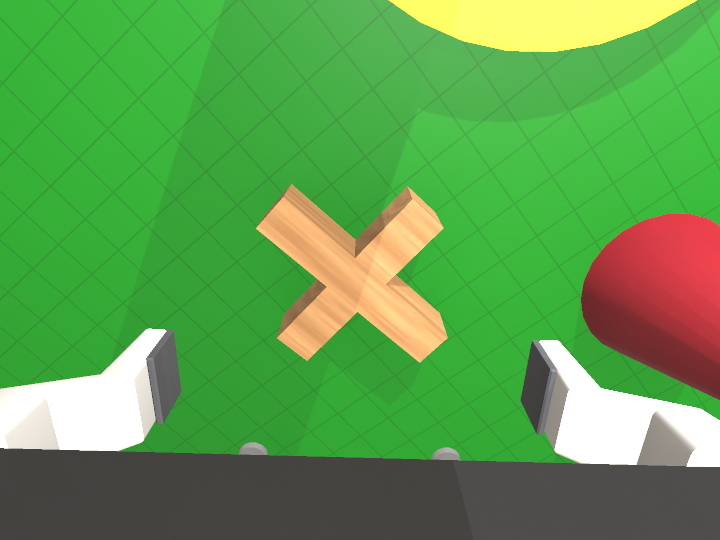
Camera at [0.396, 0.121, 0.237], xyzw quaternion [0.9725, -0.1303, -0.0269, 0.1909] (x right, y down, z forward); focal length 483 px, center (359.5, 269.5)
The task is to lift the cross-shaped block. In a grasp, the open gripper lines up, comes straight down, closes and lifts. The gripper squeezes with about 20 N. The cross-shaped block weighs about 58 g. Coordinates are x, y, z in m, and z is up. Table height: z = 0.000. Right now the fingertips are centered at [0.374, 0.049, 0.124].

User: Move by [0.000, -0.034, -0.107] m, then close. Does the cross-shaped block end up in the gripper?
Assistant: Yes.
